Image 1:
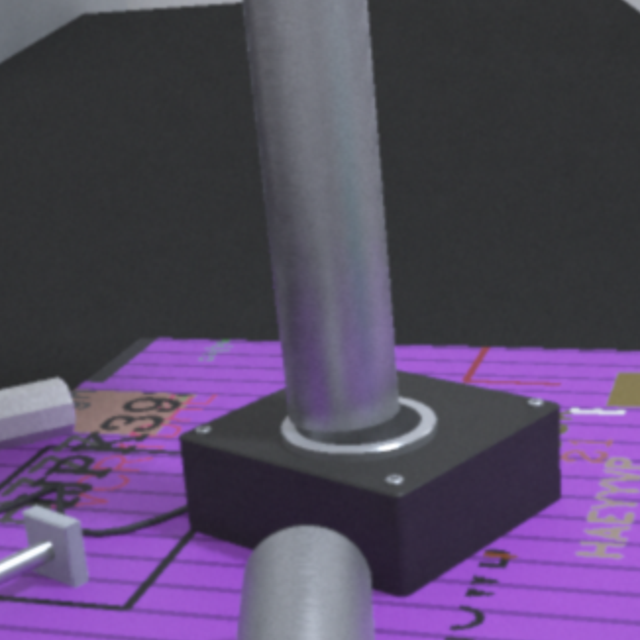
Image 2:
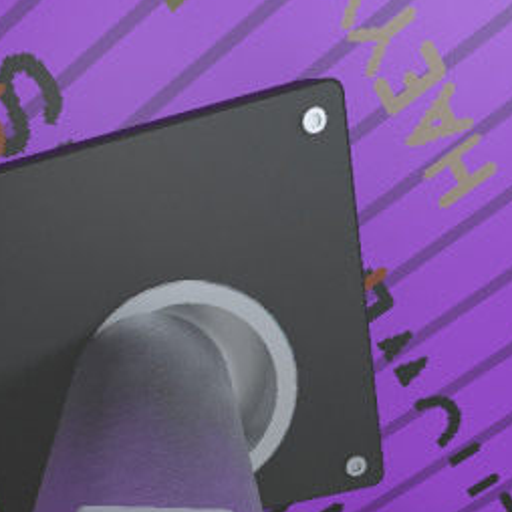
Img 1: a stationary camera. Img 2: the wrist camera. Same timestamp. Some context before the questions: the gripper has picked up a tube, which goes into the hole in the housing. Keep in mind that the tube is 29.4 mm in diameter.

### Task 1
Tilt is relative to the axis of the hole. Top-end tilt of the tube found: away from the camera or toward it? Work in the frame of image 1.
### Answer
The top end is tilted 2° away from the camera.
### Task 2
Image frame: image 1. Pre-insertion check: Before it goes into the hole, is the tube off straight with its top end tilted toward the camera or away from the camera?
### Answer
Its top end is tilted 2° away from the camera.
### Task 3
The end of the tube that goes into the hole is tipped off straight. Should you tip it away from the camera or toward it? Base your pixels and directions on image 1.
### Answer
away
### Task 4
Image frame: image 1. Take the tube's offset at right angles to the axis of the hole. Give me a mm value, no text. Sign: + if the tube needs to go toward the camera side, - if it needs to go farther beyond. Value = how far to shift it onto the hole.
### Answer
6
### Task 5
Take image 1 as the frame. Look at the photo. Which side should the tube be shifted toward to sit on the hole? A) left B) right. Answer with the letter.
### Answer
B
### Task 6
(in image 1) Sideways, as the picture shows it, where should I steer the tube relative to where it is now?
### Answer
Further right
